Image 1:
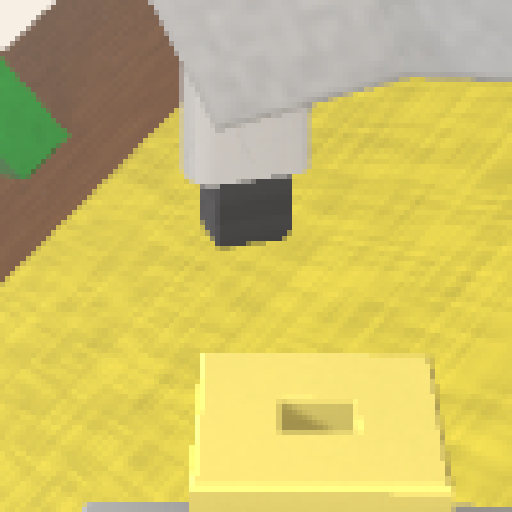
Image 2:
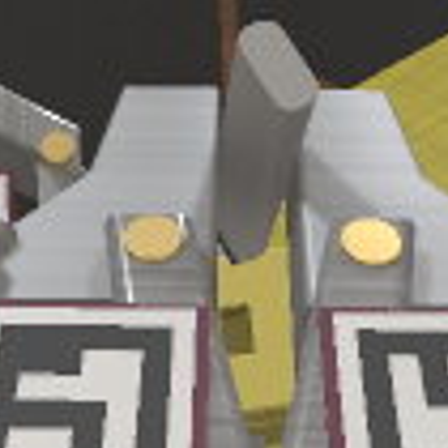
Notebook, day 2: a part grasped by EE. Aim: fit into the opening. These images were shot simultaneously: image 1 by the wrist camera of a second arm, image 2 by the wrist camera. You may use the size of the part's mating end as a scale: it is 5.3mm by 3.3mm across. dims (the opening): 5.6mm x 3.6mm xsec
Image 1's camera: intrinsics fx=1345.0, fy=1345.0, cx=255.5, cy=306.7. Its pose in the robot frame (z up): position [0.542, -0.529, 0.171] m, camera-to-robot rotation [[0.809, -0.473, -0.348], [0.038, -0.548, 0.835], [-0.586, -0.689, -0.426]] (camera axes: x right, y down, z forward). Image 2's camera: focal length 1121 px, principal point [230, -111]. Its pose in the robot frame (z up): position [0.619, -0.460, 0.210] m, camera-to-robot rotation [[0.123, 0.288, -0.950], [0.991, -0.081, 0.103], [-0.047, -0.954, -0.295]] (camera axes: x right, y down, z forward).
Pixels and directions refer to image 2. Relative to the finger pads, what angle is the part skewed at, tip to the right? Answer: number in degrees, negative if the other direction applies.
-4
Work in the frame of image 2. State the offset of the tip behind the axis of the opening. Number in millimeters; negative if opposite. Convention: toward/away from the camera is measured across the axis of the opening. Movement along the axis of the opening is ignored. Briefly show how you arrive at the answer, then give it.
Image 2: tip at [232, 240], opening at [237, 330]
Image 1: tip at [245, 234], opening at [318, 414]
Let g be the gap along the axis, d the offset away from image 2's camera, and s the offset to the right in image 2
s ≈ -1.7 mm
In image 2 it looks 9.2 mm out along the axis: 0.27 g + 0.96 d + 0.02 s = 9.2
In image 1 it looks 12.0 mm out along the axis: 0.79 g + 0.14 d + 0.6 s = 12.0
Solving: g = 15.6 mm, d = 5.2 mm
Answer: +5.2
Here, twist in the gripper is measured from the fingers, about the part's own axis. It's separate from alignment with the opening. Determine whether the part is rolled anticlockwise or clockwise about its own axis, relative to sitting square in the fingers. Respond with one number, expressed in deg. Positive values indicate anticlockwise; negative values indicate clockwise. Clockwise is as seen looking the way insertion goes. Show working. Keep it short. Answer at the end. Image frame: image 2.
Across its tip, its midline runs from [221, 246] to [244, 234]
Square in the fingers, that would run from [219, 239] to [246, 240]
So it's rolled about 31° anticlockwise
Answer: +31
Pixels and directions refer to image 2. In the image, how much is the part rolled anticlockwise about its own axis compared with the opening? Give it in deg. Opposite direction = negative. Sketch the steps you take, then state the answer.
Across its tip, its midline runs from [221, 246] to [244, 234]
Matched to the opening, that would run from [219, 241] to [245, 238]
So it's rolled about 22° anticlockwise
Answer: +22
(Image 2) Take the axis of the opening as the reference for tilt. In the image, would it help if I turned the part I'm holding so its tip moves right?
Yes
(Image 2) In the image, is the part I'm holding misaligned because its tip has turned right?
No
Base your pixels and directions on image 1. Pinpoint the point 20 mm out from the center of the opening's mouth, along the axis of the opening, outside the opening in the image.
[326, 174]
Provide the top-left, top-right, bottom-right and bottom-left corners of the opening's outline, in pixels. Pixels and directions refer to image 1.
[281, 399], [355, 400], [357, 430], [281, 429]
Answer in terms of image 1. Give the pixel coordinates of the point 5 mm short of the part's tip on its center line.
[245, 166]
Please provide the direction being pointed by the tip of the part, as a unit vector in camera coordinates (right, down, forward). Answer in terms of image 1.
[-0.01, 0.86, 0.50]
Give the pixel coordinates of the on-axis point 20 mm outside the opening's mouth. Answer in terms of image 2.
[244, 275]
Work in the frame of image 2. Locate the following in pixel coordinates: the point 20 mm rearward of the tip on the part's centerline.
[251, 168]
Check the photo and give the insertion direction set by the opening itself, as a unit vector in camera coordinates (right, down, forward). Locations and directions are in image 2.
[-0.03, 0.60, 0.80]
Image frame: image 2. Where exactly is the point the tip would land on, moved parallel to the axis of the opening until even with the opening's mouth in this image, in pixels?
[228, 285]
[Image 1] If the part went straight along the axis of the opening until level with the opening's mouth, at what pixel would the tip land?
[245, 415]
